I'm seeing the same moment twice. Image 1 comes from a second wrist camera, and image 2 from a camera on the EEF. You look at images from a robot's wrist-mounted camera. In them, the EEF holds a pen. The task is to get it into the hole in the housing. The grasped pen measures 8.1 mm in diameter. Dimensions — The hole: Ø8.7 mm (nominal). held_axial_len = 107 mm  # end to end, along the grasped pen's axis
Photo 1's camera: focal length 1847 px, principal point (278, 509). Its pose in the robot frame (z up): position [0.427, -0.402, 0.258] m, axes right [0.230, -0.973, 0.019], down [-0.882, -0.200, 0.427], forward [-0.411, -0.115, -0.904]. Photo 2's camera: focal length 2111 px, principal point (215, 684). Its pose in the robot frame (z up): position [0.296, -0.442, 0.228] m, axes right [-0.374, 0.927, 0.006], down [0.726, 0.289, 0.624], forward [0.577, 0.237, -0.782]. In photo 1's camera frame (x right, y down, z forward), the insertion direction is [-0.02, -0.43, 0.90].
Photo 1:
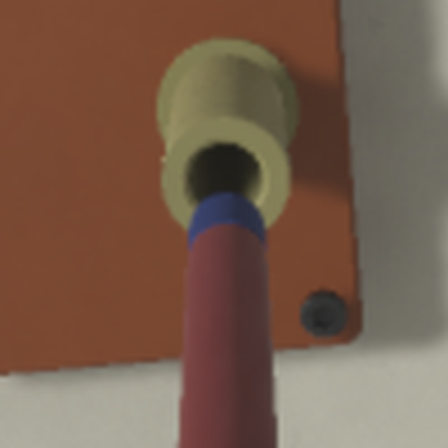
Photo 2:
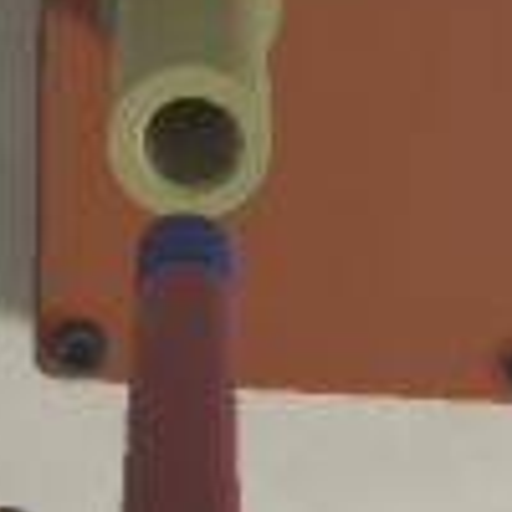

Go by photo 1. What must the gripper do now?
Swing the pen's tail end 2.5° towards the camera, pivoting on its leading end. Then guide it straight in.
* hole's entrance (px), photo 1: (225, 181)
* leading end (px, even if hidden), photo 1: (227, 227)
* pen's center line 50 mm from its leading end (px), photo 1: (228, 429)
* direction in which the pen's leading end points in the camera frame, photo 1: [-0.03, -0.47, 0.88]
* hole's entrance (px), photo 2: (189, 145)
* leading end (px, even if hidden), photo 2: (184, 251)
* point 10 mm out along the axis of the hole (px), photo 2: (189, 193)
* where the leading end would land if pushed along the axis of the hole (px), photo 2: (185, 149)
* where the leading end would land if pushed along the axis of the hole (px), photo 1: (228, 177)
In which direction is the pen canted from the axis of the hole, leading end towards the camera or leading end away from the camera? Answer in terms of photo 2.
away
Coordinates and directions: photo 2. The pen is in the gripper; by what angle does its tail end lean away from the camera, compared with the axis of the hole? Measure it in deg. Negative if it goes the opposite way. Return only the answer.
-2.6
